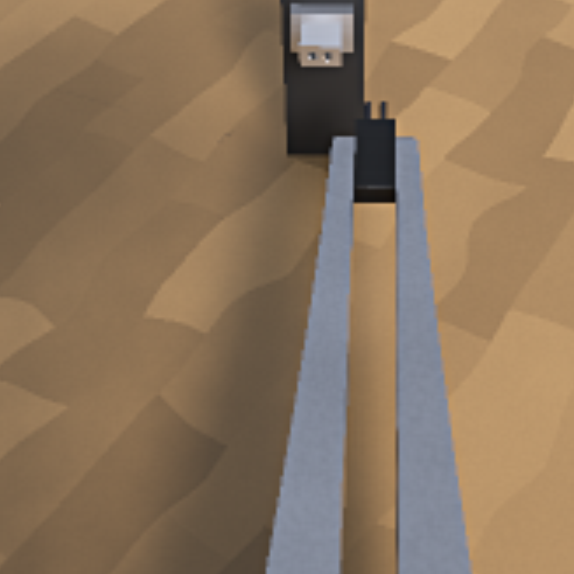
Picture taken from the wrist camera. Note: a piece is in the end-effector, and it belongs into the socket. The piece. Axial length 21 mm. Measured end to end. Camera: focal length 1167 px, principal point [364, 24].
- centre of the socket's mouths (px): [320, 56]
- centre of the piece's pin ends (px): [375, 103]
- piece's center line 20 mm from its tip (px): [374, 190]
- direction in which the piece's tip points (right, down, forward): [0.01, -0.58, 0.81]
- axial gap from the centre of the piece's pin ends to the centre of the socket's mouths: 9.9 mm
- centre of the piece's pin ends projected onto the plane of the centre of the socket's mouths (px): [376, 65]
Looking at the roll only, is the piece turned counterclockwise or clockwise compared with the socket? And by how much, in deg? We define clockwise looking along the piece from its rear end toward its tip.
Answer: Unclear from this view: somewhere between 32.0° clockwise and 17.0° counterclockwise. A closer look or another angle would help.
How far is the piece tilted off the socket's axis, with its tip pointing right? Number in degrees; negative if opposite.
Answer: -0.2
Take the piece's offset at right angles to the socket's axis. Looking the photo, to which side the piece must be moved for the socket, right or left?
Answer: Left
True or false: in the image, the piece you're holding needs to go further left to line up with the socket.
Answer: True
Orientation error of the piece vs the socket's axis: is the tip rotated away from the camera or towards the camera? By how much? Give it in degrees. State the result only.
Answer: away, 0.2°
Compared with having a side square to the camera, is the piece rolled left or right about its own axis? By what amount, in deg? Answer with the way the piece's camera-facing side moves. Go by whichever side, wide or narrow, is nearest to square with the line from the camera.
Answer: Unclear from this view: probably between 16.0° left and 32.0° right. A closer look or another angle would help.
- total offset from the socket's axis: 9.5 mm
